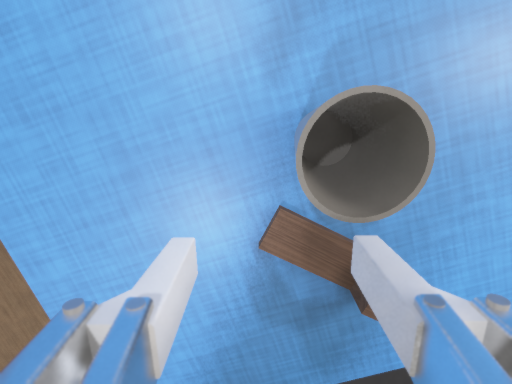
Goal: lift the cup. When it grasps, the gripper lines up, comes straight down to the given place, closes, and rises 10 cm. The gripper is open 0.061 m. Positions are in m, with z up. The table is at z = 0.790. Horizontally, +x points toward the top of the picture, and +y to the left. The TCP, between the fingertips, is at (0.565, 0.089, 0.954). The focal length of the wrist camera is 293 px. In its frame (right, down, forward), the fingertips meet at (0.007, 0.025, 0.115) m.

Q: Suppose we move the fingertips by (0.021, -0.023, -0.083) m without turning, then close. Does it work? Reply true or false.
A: true

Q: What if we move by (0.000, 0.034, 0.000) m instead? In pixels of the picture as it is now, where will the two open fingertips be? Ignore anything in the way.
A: (111, 256) and (266, 254)

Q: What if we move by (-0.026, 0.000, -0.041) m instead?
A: (214, 262) and (324, 260)

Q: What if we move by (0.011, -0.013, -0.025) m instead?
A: (235, 209) and (366, 207)

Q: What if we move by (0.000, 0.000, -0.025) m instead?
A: (207, 230) and (335, 229)

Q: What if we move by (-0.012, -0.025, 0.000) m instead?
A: (259, 282) and (410, 281)

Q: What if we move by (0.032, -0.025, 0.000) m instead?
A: (261, 178) and (430, 176)

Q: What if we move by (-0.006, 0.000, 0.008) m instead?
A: (193, 282) and (357, 280)
